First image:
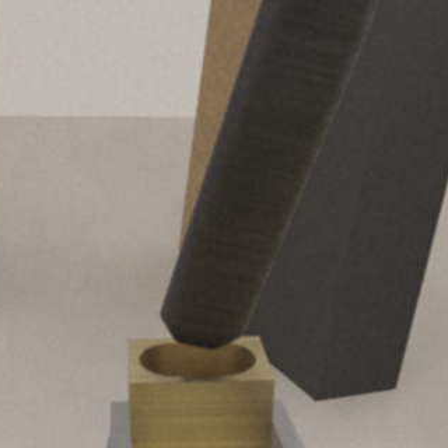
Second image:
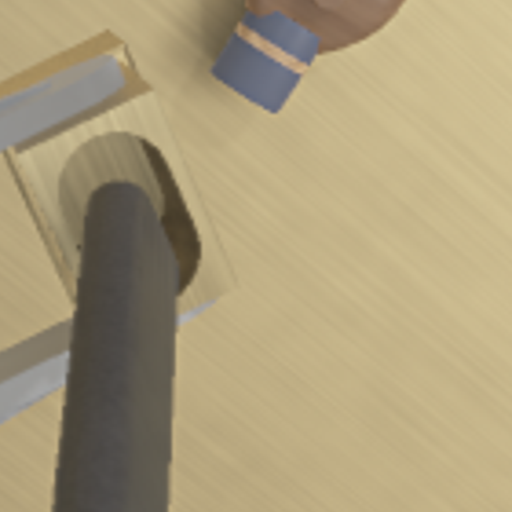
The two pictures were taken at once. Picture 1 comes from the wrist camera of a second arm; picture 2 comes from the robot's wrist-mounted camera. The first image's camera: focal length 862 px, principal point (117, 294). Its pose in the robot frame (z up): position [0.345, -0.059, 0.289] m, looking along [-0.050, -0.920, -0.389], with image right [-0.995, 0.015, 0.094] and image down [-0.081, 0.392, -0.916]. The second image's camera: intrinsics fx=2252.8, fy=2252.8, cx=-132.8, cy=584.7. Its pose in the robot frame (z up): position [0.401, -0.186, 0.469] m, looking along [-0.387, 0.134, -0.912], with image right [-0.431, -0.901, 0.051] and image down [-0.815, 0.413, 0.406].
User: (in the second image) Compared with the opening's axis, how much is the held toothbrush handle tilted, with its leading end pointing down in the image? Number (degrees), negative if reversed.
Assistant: -19
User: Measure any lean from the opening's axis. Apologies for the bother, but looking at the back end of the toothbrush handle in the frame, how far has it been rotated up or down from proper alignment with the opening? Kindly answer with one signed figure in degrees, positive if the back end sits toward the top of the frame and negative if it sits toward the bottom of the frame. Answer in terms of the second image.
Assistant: -19°
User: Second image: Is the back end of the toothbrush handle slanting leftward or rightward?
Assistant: It slants leftward.
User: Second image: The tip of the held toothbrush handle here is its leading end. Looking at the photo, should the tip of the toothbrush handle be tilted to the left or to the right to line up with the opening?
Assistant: To the left.
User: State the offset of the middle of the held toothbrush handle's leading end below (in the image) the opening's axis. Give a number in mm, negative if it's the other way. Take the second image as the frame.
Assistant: -0.4
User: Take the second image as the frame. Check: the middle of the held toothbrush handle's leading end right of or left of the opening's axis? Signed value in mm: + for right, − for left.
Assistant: 0.0
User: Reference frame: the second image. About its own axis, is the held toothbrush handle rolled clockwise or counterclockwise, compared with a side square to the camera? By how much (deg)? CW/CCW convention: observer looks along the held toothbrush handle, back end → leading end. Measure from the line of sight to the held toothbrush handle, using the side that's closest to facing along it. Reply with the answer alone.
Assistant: Counterclockwise, 26 degrees
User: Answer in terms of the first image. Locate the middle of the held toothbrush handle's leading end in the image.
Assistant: (195, 338)
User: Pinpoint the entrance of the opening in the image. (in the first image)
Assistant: (197, 358)
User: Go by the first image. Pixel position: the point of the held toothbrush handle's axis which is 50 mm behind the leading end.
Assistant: (291, 79)
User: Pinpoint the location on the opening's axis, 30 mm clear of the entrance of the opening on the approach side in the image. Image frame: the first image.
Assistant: (200, 196)
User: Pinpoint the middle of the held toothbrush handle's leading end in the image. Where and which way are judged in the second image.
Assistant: (133, 224)
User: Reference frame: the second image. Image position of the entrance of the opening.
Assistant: (129, 221)
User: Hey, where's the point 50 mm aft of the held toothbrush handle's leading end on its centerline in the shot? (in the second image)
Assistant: (114, 472)
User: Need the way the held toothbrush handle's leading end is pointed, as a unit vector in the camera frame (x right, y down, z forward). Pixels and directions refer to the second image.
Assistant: [0.13, -0.60, 0.79]
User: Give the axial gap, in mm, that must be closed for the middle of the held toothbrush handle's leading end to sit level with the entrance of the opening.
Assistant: 3.9 mm
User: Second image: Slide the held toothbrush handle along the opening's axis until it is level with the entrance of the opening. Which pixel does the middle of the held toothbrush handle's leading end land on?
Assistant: (130, 218)
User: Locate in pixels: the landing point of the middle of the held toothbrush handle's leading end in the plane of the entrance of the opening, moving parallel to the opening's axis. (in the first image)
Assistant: (195, 358)
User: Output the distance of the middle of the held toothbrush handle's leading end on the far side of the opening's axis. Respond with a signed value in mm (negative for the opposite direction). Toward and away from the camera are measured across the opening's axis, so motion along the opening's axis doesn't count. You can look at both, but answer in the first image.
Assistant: 0.2
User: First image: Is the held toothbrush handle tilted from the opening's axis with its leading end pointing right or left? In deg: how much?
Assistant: Left, 15 degrees
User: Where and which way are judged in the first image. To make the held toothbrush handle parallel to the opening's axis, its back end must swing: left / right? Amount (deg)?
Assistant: Left, 15 degrees
